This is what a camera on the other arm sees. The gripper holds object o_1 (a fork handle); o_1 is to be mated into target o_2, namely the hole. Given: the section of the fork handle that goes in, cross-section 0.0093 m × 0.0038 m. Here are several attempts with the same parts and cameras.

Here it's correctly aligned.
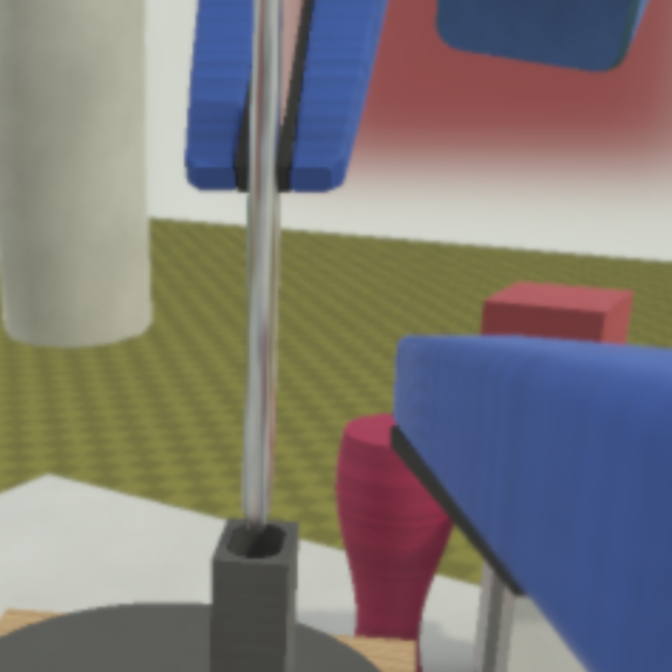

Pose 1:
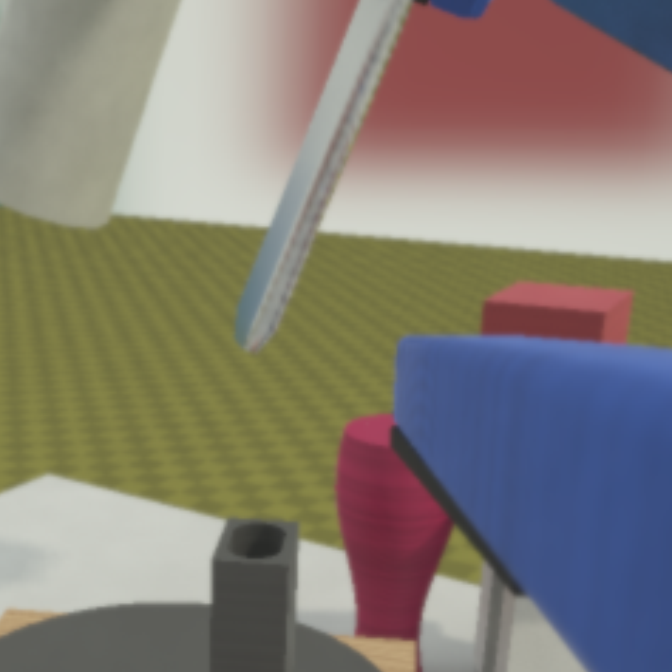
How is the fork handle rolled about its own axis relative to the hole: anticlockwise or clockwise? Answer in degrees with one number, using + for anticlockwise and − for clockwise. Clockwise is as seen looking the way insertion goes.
28
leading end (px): (245, 345)
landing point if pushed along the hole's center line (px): (242, 536)
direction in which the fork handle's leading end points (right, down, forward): [-0.34, 0.85, 0.39]
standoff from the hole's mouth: 28.7 mm

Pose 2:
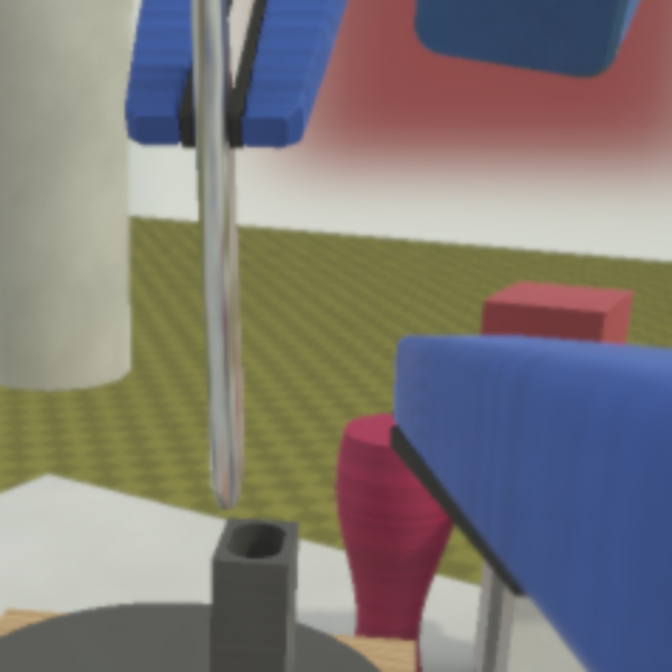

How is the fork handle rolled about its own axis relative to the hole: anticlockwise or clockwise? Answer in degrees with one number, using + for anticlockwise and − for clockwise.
0

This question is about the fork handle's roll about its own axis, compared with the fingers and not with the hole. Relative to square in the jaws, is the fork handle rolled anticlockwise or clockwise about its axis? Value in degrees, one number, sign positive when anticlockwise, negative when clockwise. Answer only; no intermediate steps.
0
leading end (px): (229, 500)
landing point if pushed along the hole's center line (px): (228, 563)
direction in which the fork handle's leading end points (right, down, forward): [0.07, 0.87, 0.49]
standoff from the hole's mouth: 9.5 mm

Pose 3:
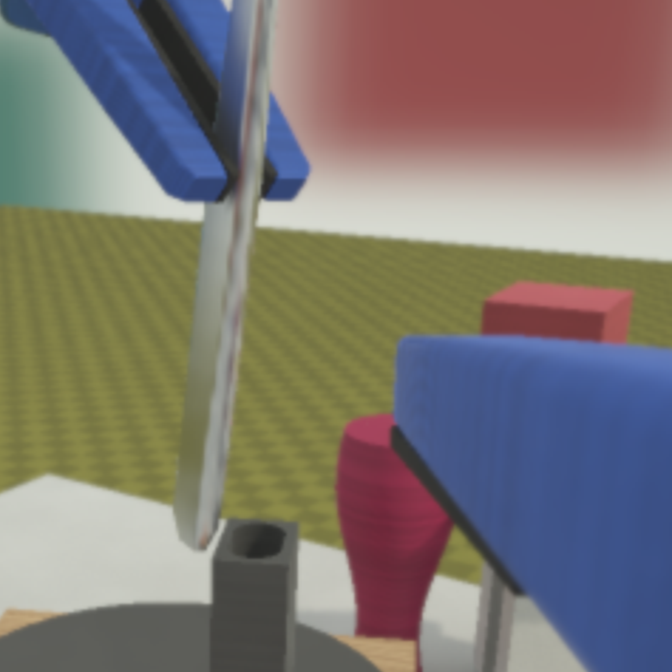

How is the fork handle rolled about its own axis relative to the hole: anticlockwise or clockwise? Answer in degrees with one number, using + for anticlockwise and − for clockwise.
40

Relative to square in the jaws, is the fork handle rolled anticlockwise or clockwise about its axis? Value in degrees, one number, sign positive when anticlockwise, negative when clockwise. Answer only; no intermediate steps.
-7
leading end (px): (192, 543)
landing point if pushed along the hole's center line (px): (192, 557)
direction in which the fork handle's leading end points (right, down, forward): [-0.09, 0.91, 0.41]
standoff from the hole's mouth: 2.1 mm

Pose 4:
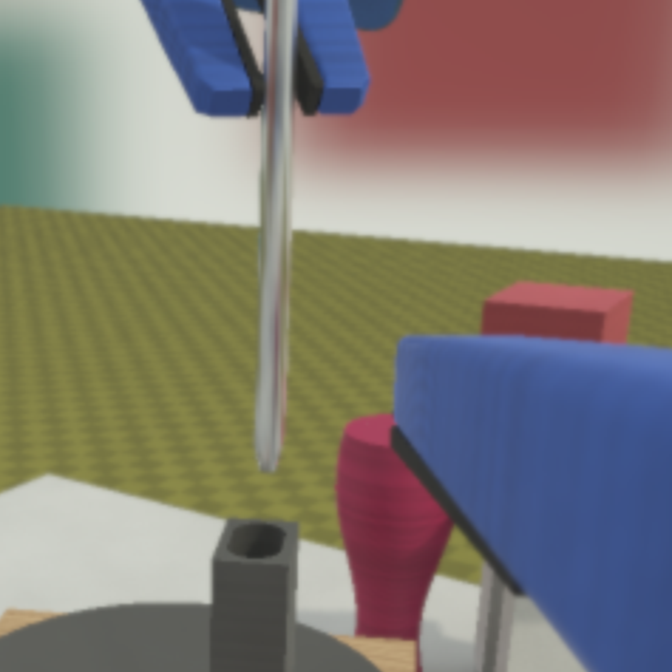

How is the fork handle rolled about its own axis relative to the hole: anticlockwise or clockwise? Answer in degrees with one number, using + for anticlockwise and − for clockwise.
0

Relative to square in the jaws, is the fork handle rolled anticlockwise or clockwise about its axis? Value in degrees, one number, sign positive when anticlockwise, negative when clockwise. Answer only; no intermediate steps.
-25
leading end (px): (269, 465)
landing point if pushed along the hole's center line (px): (267, 538)
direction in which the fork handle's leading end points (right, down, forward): [0.02, 0.92, 0.39]
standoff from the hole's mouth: 11.3 mm

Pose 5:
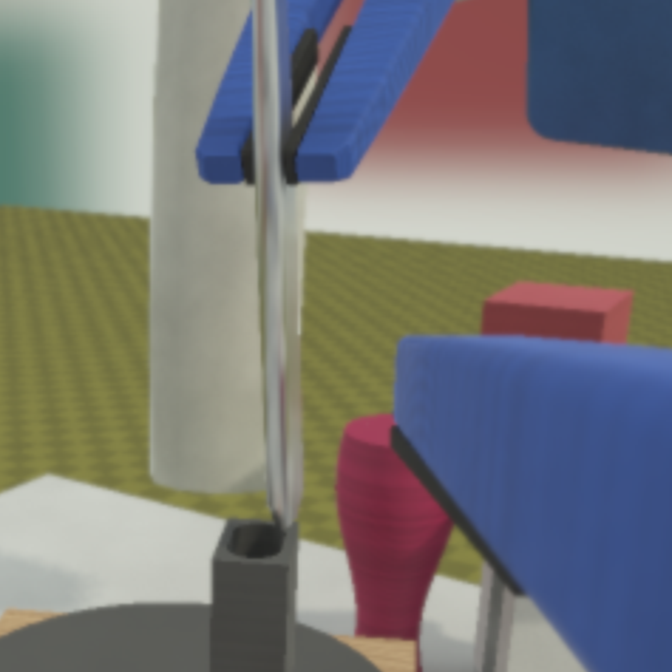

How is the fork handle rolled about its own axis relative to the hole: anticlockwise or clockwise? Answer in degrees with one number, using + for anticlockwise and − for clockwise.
-10

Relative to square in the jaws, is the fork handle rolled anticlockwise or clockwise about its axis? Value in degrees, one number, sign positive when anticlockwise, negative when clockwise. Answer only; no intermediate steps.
0
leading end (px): (286, 520)
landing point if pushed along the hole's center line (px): (285, 542)
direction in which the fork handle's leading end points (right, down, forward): [0.07, 0.93, 0.36]
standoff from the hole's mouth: 3.4 mm

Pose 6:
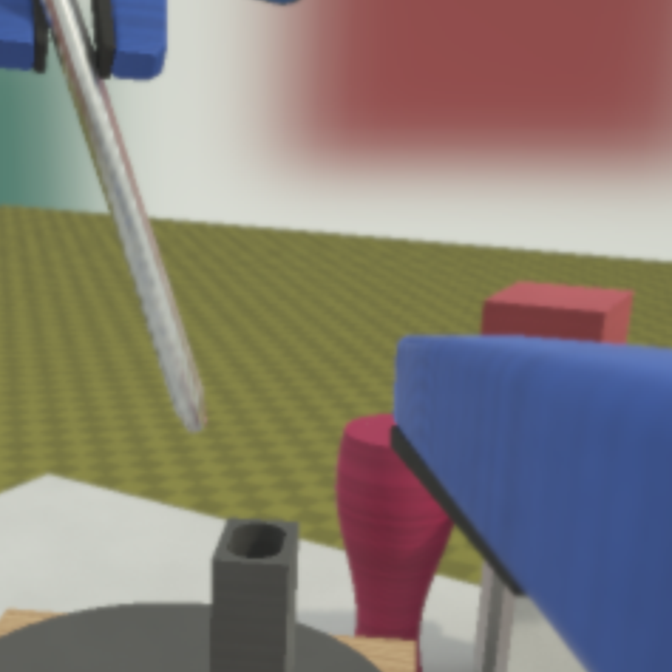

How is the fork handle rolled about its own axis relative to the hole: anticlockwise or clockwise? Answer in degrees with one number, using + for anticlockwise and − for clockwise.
5

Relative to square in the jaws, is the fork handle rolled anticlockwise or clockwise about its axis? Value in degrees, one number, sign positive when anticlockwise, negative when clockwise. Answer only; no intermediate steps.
-18
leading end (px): (197, 426)
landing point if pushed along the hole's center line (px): (197, 549)
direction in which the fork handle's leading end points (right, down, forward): [0.32, 0.90, 0.30]
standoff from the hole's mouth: 18.6 mm

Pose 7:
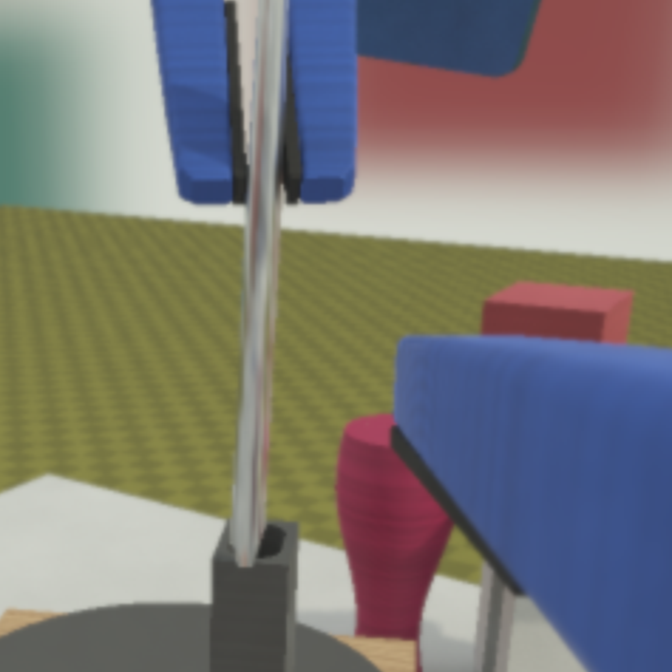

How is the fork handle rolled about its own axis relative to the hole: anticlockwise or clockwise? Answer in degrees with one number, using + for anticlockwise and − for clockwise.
-1

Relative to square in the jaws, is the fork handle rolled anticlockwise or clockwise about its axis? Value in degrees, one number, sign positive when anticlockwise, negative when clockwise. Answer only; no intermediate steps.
-13
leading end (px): (246, 560)
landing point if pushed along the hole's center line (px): (246, 570)
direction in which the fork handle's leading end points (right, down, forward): [-0.02, 0.94, 0.33]
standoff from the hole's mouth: 1.5 mm
